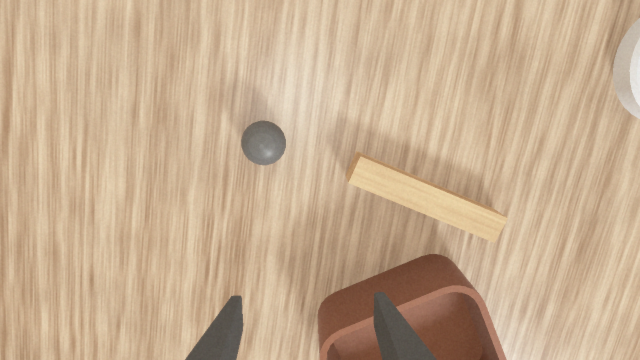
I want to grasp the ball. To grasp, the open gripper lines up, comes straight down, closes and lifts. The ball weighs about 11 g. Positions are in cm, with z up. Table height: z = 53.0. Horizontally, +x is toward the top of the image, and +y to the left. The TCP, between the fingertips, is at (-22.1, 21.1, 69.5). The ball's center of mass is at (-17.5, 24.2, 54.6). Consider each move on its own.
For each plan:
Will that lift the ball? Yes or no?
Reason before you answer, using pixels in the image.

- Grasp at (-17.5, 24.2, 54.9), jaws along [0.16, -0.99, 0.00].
Open fingertips: (226, 150) and (300, 138)
Their height above the table: 1.9 cm
Way in: clear.
The fingers overlap it by 1.3 cm from their tips.
Width at the pads: 3.1 cm
Once gripped, the pads press on it about 10° from head-on.
Weight: about 11 g
Center of mass: (263, 143), 0.1 cm horizontally from the middle of where it's gripped
The pads can hold that.
Answer: Yes

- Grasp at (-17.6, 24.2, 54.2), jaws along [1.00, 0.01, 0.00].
Open fingertips: (263, 106) and (266, 178)
Their height above the table: 1.2 cm
Way in: clear.
The fingers overlap it by 2.1 cm from their tips.
Width at the pads: 3.2 cm
Once gripped, the pads press on it head-on.
Weight: about 11 g
Center of mass: (263, 143), 0.0 cm horizontally from the middle of where it's gripped
The pads can hold that.
Answer: Yes
